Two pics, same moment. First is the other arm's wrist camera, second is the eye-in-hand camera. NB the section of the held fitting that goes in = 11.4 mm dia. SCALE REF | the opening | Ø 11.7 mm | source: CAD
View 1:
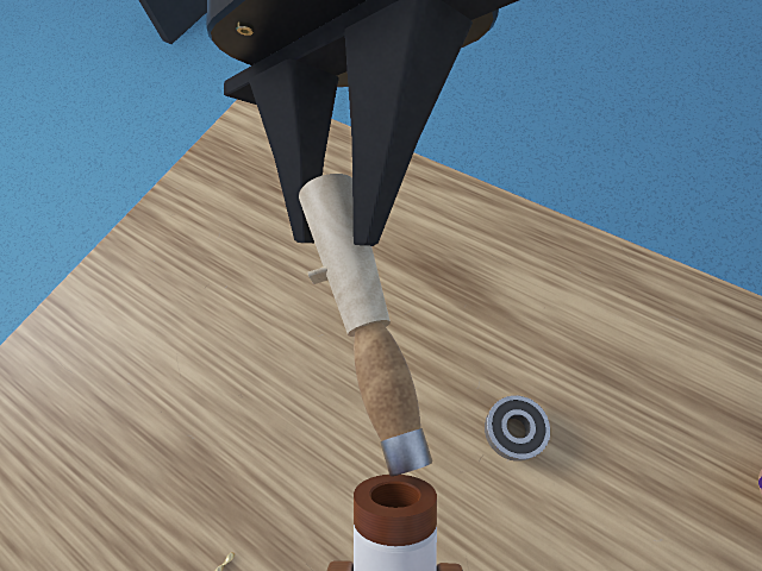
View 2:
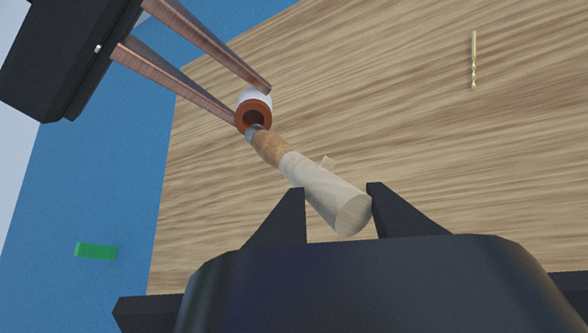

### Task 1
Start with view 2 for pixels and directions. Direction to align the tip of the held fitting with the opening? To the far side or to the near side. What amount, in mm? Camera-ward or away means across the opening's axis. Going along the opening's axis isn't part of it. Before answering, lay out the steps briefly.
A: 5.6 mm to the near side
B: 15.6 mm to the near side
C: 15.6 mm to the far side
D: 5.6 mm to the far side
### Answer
View 2: tip at (253, 133), opening at (253, 120)
View 1: tip at (411, 469), opening at (395, 493)
Let g be the gap along the axis, d the offset away from view 2's camera, and s the offset to the right in view 2
s ≈ 1.0 mm
In view 2 it looks 6.7 mm out along the axis: 0.38 g + 0.92 d - 0.01 s = 6.7
In view 1 it looks 5.5 mm out along the axis: 0.88 g + 0.25 d + 0.4 s = 5.5
Solving: g = 4.2 mm, d = 5.6 mm
So: A
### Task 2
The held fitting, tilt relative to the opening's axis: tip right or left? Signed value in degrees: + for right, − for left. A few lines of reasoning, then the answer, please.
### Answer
Tip at (253, 133)
50 mm back along its center line: (304, 175)
If it were straight, that would be at (249, 183)
The difference has a component of 55.0 px right
At about 2.35 px/mm, that's 55.0 / 2.35 = 23.4 mm
Its back end leans asin(23.4 / 50) = 28° that way, so its tip points left
So: -28
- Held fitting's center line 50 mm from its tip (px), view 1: (357, 289)
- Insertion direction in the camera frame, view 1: [0.00, 1.00, 0.05]
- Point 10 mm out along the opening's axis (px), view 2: (252, 128)
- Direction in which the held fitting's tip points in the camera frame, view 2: [-0.52, -0.43, 0.74]
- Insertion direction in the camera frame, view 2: [-0.06, -0.49, 0.87]
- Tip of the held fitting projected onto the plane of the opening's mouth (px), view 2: (254, 130)
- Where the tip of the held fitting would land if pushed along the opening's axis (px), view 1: (411, 486)
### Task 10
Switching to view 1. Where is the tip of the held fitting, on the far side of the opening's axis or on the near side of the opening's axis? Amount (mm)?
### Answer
Far side, 3.8 mm
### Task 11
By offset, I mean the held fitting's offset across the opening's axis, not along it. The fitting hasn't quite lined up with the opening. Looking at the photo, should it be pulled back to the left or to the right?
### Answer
It should be pulled back to the left.
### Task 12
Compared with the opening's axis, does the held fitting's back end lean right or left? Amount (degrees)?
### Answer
Left, 18 degrees
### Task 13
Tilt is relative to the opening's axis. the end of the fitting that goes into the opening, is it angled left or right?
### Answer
right
